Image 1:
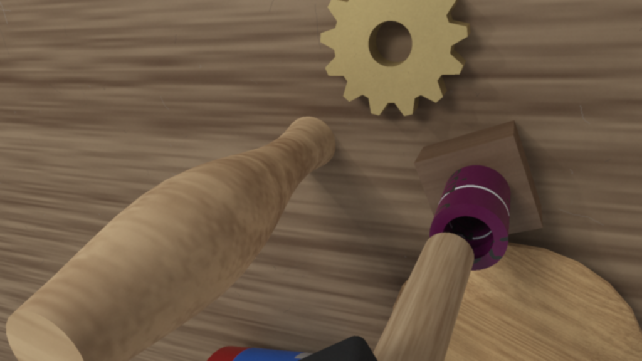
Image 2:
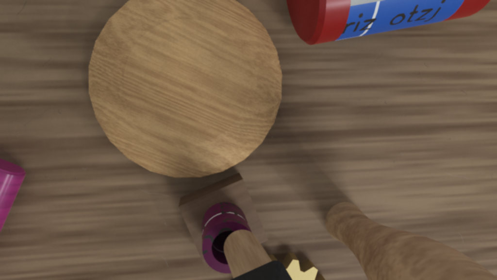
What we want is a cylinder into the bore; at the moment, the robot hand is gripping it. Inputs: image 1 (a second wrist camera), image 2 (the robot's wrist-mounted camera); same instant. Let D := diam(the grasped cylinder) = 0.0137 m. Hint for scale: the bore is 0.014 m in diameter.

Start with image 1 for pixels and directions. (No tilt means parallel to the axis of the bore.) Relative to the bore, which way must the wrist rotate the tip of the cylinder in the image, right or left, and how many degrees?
Left, 3 degrees
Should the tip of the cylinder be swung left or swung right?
It should be swung left.
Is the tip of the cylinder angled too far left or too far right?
Too far right
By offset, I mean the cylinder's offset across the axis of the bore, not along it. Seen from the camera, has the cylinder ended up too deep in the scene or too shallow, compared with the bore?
Too deep
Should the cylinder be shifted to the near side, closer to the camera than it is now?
Yes
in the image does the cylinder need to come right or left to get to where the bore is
right
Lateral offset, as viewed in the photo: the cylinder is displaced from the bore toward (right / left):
Left
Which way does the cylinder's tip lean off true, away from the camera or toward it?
Toward
